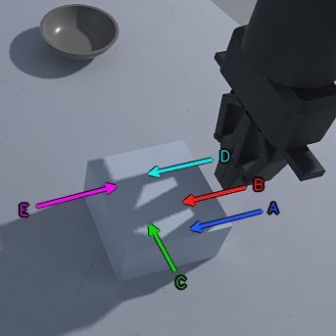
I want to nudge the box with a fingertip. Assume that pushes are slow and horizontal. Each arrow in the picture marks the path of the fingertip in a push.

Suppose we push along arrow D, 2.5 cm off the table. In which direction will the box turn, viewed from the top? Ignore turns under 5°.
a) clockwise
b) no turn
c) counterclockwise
c
